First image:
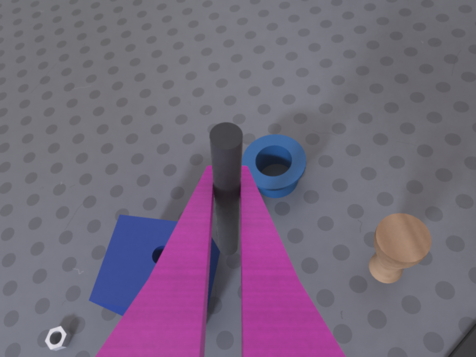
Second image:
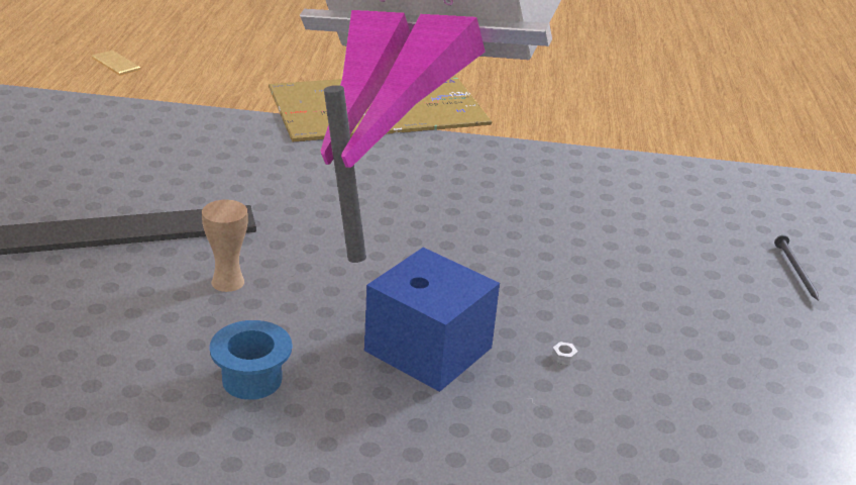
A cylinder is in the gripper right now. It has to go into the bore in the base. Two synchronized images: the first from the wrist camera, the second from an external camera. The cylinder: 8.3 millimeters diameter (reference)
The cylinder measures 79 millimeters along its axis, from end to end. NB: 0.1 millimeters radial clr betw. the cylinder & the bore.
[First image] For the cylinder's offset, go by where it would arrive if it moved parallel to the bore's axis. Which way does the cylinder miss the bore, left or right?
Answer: right

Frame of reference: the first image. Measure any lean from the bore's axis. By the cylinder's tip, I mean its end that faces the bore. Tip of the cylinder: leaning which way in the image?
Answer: Left

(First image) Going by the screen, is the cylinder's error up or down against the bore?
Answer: The error is up on the screen.

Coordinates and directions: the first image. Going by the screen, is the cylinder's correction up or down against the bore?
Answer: The correction is down on the screen.

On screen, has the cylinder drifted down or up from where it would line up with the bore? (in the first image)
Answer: Up
